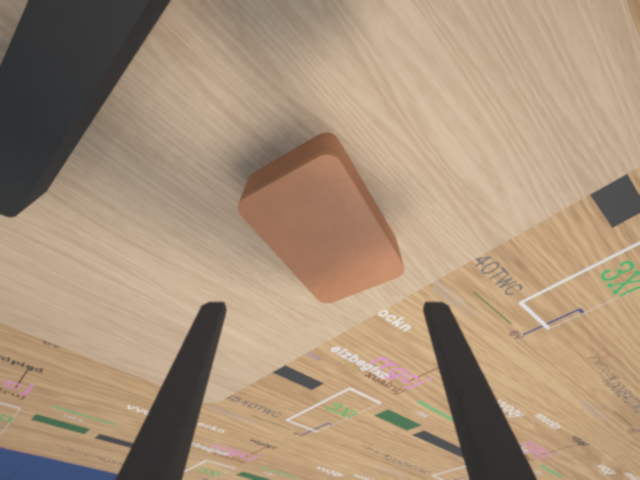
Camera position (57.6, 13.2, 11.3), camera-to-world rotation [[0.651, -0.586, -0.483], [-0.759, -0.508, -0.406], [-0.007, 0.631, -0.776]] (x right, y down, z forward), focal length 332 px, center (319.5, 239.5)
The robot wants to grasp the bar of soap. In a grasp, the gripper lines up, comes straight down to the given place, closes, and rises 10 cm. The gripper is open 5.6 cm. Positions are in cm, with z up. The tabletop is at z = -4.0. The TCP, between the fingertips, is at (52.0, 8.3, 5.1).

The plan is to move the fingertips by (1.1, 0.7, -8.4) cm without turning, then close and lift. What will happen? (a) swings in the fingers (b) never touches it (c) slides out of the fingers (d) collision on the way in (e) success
c

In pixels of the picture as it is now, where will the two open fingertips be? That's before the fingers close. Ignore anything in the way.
(266, 143) and (389, 142)

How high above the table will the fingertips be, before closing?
0.8 cm
